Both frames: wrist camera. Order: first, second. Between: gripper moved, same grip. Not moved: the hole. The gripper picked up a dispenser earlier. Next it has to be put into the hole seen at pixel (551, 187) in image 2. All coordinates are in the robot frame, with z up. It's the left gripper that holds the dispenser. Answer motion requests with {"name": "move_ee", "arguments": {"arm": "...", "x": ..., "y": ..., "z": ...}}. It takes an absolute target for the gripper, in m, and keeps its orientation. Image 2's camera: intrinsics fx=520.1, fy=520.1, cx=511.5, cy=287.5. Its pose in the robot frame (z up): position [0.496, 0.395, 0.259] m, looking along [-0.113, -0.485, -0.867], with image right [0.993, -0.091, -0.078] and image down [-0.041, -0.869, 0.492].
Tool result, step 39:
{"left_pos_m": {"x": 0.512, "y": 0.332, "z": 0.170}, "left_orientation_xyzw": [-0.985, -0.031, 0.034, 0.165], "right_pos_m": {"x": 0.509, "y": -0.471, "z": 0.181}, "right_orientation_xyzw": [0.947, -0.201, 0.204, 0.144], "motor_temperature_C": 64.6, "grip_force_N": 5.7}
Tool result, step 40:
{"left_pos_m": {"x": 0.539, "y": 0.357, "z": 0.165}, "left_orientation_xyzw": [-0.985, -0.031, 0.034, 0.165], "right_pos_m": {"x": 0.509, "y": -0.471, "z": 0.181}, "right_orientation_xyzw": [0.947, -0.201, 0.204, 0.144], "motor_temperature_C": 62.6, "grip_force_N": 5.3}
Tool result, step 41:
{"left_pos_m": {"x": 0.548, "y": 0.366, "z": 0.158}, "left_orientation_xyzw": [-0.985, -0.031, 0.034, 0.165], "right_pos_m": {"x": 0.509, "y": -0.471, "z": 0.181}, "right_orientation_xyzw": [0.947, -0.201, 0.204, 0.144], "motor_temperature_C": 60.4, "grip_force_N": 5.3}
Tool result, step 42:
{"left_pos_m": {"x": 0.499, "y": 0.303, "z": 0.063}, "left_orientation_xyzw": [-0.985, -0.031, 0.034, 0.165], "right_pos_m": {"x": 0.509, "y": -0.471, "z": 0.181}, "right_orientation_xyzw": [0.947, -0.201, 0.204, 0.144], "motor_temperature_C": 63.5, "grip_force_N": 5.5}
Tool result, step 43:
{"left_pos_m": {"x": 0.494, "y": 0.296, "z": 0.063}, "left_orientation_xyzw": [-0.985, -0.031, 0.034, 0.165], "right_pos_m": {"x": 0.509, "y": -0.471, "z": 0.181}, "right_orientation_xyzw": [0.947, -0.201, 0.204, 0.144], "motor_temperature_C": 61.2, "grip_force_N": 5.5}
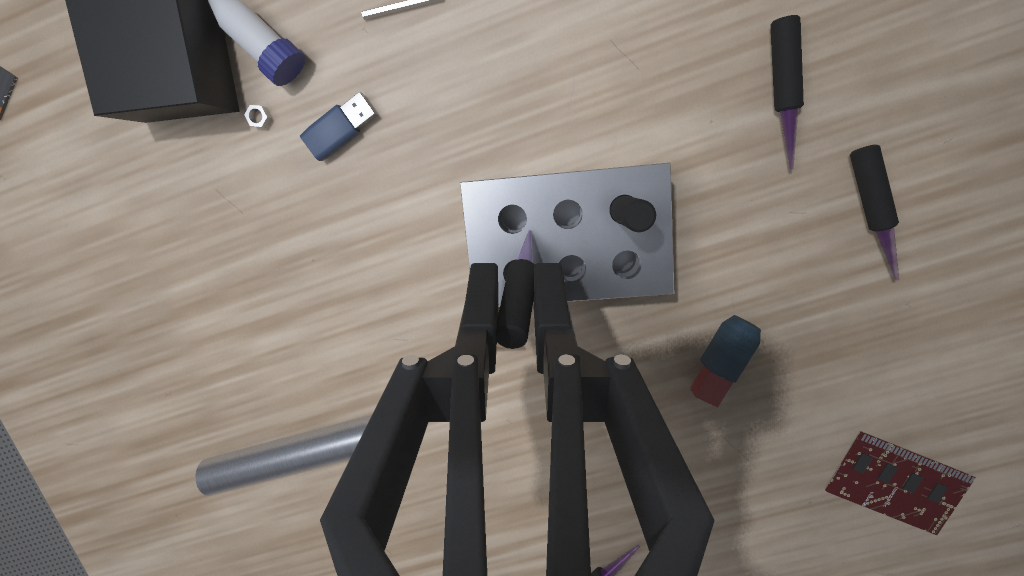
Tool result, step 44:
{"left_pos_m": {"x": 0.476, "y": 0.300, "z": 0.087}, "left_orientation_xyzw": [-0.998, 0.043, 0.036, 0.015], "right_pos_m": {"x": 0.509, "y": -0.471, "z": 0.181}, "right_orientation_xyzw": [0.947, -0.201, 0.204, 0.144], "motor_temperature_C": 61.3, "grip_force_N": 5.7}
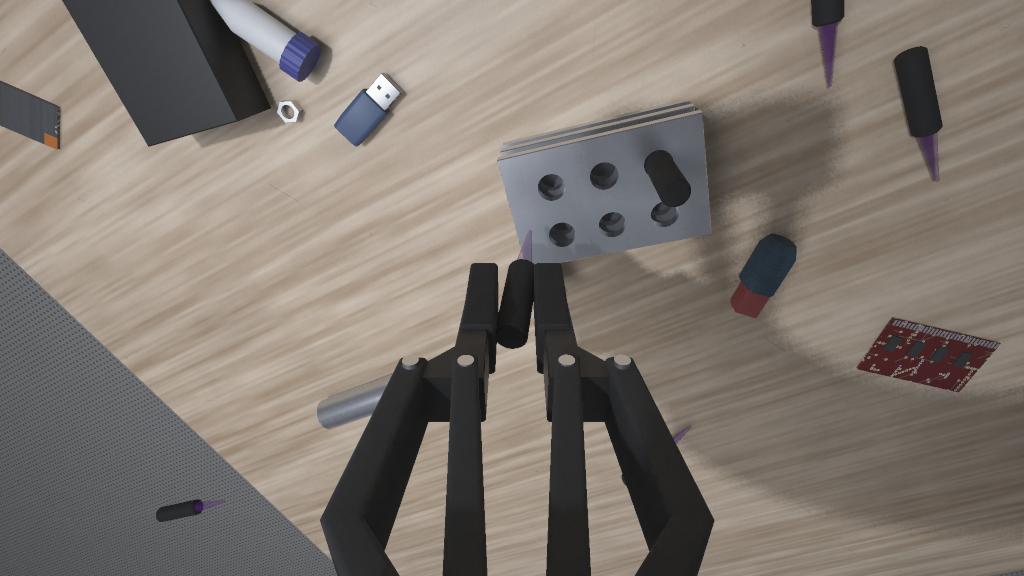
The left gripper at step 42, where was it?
{"x": 0.499, "y": 0.303, "z": 0.063}

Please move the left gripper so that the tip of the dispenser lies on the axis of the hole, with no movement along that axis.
{"name": "move_ee", "arguments": {"arm": "left", "x": 0.486, "y": 0.312, "z": 0.087}}

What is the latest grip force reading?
5.7 N
